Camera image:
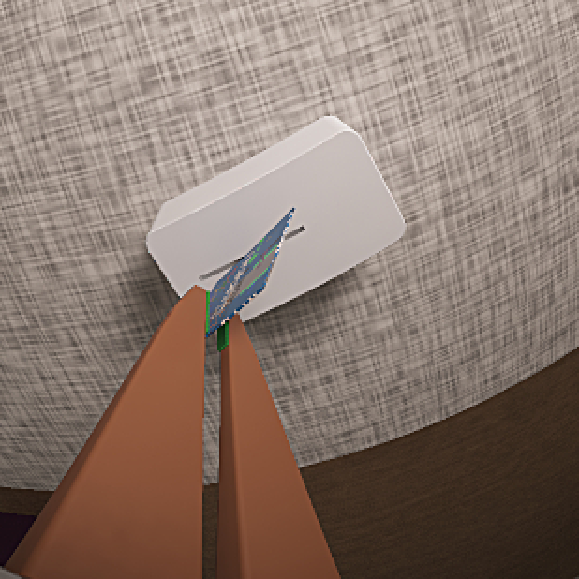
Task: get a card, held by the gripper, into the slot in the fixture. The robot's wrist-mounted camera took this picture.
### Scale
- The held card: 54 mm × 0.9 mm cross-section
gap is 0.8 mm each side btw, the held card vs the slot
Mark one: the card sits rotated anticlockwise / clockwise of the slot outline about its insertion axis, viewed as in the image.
anticlockwise

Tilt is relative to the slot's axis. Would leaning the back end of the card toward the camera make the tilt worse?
Yes

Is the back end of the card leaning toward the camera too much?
Yes

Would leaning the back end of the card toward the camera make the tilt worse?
Yes

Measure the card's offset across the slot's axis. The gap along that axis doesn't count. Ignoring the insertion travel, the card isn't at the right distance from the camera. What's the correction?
Move it farther from the camera.

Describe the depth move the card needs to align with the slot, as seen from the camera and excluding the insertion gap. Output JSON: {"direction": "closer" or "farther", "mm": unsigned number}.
{"direction": "farther", "mm": 5.6}

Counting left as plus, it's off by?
-1.8 mm

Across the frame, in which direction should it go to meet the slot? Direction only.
left

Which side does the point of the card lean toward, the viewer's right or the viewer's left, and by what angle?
The viewer's right, 12°
